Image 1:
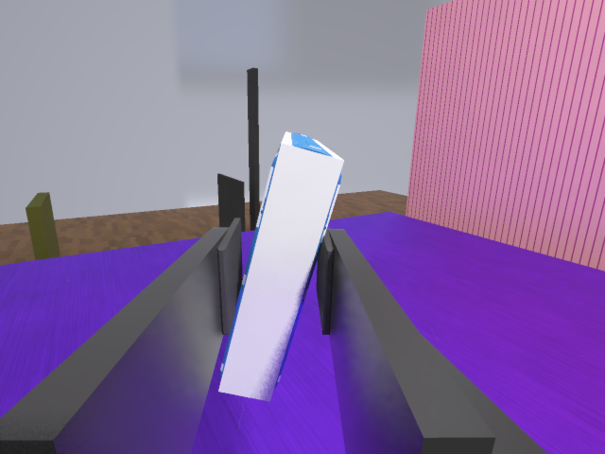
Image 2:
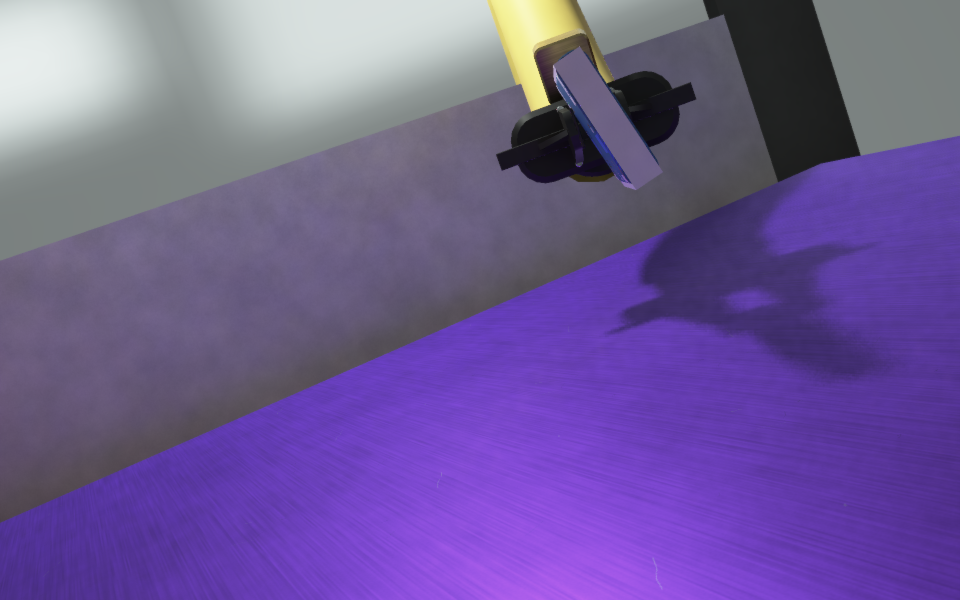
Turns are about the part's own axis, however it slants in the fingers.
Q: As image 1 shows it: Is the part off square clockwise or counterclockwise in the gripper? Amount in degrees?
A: clockwise, 14 degrees

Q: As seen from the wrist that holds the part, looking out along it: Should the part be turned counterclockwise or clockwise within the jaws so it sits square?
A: counterclockwise
